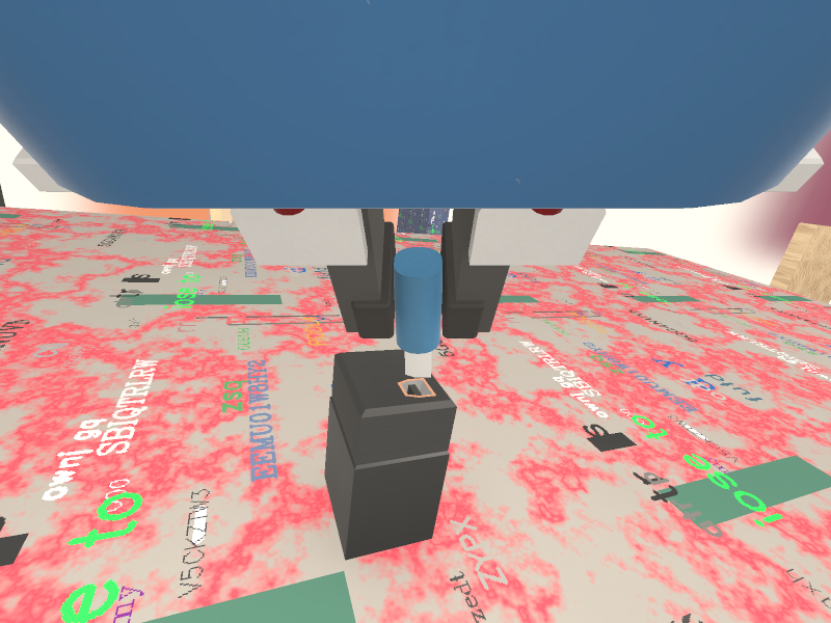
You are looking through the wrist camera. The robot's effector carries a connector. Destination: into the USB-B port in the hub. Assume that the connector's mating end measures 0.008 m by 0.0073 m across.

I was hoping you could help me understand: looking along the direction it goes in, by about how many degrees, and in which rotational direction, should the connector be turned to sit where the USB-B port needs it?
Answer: 20° counterclockwise
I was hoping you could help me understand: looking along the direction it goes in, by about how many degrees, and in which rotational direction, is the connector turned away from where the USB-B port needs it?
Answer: 20° clockwise
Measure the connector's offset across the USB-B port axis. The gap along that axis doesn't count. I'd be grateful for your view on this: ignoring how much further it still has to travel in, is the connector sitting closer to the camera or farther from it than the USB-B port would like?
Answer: closer
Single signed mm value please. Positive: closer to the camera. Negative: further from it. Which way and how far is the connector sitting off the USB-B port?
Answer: 1.9
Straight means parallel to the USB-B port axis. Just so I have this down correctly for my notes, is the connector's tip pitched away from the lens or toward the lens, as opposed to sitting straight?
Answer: Away
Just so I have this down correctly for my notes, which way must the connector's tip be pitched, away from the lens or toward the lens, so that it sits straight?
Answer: Toward
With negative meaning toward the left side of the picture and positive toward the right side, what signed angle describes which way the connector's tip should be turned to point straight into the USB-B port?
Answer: -6°
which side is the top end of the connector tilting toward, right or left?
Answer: left
